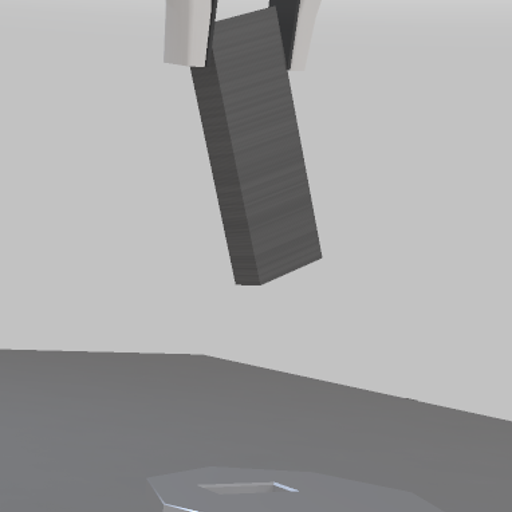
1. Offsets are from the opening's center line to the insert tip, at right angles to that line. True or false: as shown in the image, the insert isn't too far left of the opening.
True

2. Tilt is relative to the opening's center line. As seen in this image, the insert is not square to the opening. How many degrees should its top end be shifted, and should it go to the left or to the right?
16 degrees, to the right

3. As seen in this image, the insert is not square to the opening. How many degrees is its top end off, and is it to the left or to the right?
16 degrees, to the left

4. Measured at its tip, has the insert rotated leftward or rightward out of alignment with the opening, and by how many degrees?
Rightward, 16°

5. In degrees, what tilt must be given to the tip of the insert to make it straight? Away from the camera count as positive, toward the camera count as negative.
-13°

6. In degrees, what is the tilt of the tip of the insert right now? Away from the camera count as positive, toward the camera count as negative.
+13°
